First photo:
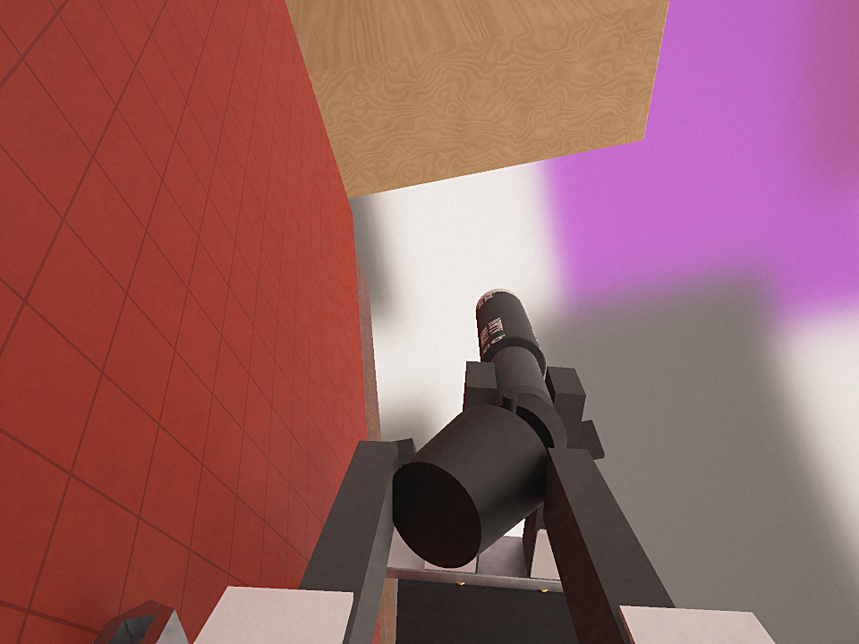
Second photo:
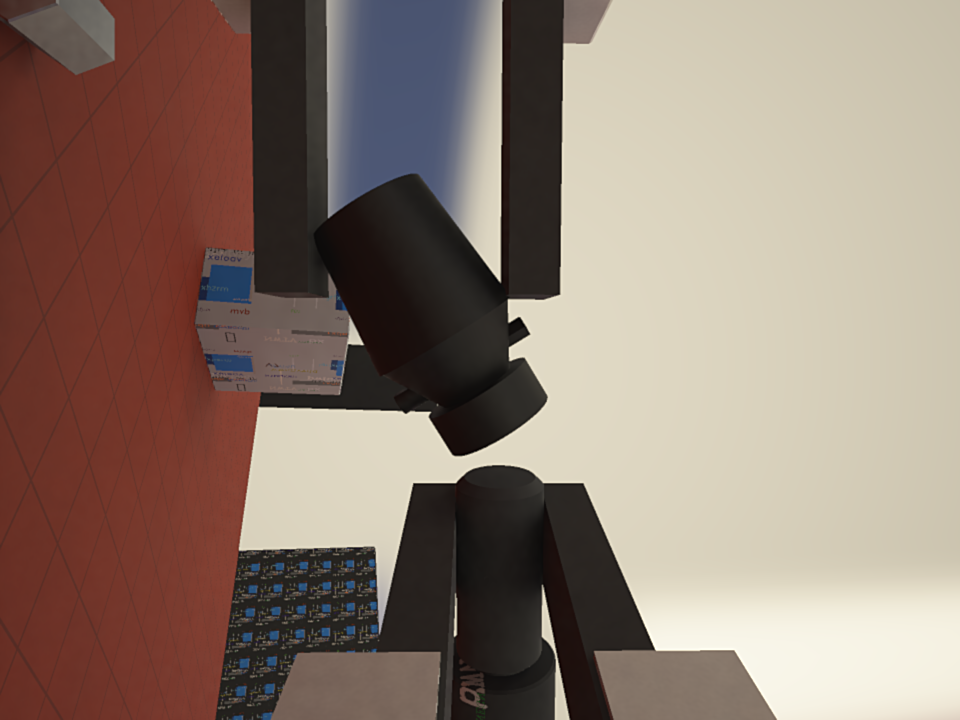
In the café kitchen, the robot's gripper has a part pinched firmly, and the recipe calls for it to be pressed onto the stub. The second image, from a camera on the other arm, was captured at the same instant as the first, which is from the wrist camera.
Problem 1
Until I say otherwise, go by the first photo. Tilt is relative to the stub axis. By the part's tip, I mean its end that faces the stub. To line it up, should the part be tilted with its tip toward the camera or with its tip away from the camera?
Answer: Tilt it 12.2° with its tip toward the camera.
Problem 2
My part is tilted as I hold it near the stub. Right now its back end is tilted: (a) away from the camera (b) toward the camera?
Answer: b
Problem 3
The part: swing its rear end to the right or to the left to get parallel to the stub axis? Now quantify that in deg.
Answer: right, 29.0°
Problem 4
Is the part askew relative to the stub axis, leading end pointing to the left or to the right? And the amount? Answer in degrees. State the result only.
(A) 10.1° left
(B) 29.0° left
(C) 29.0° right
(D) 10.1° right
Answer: C
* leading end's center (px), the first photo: (529, 432)
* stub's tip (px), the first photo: (525, 414)
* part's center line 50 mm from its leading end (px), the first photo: (446, 502)
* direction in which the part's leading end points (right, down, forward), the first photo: [0.56, -0.19, 0.80]
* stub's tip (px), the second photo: (499, 476)
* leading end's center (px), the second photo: (499, 425)
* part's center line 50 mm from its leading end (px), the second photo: (383, 234)
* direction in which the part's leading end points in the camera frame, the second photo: [0.52, 0.85, 0.11]
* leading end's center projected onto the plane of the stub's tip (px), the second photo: (499, 476)
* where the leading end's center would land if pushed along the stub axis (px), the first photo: (525, 415)
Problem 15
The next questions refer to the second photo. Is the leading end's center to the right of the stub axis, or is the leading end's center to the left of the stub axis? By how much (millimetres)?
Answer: 0 mm
